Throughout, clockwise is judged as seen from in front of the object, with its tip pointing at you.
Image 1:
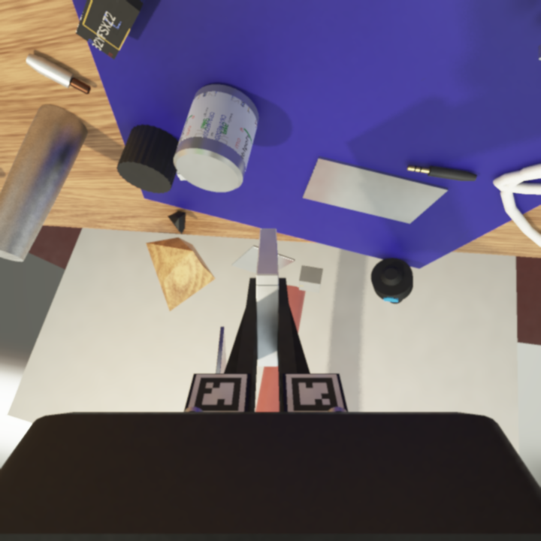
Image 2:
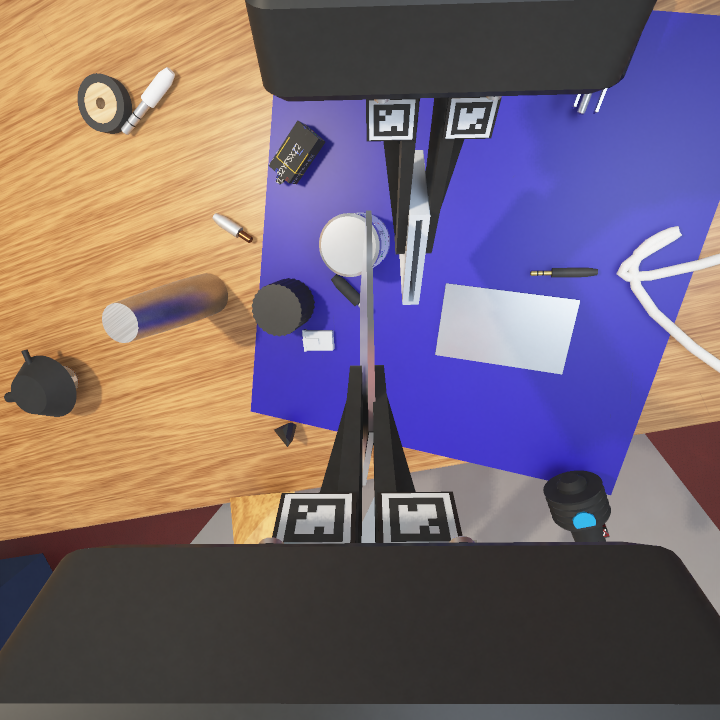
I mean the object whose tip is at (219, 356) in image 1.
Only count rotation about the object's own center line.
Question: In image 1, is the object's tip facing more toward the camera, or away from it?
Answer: toward
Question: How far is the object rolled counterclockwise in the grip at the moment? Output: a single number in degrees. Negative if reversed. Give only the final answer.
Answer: +4.0
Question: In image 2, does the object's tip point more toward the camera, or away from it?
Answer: away
